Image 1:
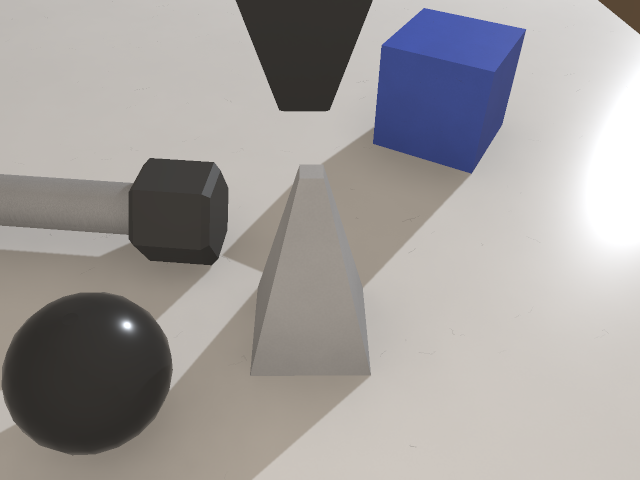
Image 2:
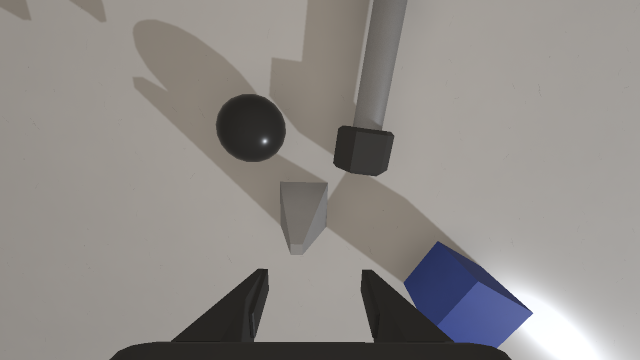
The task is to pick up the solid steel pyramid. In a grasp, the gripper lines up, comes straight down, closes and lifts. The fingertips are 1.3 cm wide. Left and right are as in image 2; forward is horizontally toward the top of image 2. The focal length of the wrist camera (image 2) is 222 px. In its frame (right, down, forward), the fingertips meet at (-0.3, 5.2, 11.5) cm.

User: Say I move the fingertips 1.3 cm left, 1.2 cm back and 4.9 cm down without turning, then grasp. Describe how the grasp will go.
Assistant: It's held firmly, and lifts cleanly.
